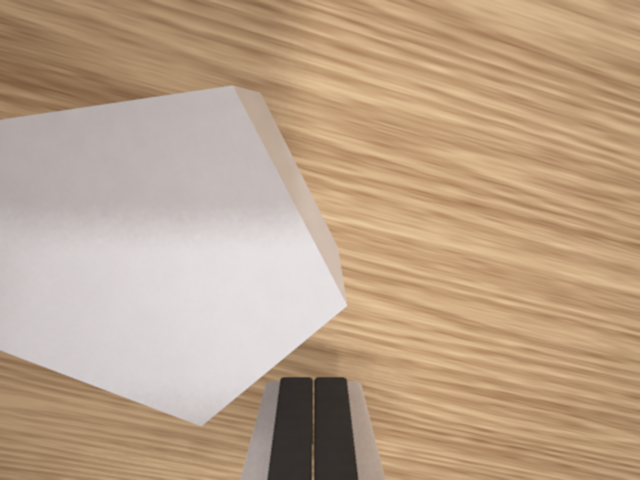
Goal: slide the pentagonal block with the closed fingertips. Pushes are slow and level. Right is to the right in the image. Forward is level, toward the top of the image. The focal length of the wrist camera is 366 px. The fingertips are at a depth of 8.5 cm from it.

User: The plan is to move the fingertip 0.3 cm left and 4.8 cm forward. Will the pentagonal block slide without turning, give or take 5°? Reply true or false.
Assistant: false
